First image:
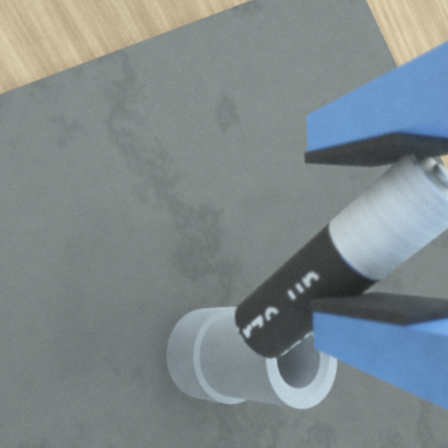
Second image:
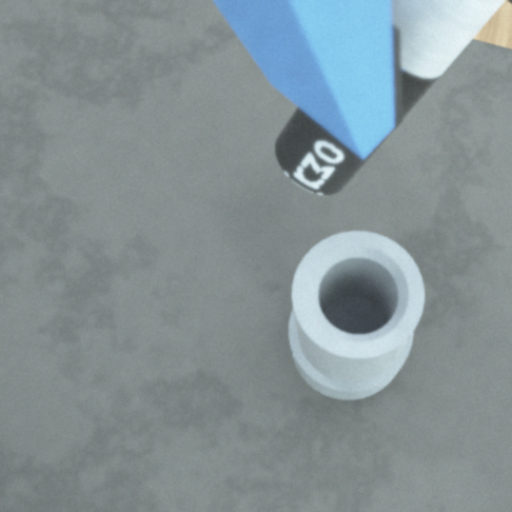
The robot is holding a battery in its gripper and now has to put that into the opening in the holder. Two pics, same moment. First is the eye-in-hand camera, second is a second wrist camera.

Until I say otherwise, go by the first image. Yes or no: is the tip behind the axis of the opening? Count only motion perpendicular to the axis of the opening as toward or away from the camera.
no

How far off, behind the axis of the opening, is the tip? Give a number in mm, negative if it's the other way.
-21.9

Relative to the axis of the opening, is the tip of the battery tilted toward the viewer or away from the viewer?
toward

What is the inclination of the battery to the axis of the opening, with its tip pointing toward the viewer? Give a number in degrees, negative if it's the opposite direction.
6

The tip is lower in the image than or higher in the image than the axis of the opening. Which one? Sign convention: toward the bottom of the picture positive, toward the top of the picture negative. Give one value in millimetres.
-6.2

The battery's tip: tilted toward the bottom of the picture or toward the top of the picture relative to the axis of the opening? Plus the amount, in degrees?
down, 30°

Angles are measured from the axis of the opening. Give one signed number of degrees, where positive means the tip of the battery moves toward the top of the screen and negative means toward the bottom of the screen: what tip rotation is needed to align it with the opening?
30
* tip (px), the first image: (259, 329)
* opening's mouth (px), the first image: (303, 358)
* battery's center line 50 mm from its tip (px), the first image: (441, 178)
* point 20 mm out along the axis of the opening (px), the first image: (365, 362)
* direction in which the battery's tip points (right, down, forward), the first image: [-0.59, 0.62, 0.51]
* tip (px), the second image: (311, 162)
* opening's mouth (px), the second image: (359, 292)
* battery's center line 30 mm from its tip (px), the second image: (406, 38)
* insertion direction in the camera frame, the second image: [-0.13, 0.28, 0.95]
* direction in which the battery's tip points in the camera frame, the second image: [-0.56, 0.47, 0.68]
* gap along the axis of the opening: 9.8 mm
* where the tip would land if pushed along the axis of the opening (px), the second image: (312, 185)
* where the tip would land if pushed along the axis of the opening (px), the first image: (233, 330)
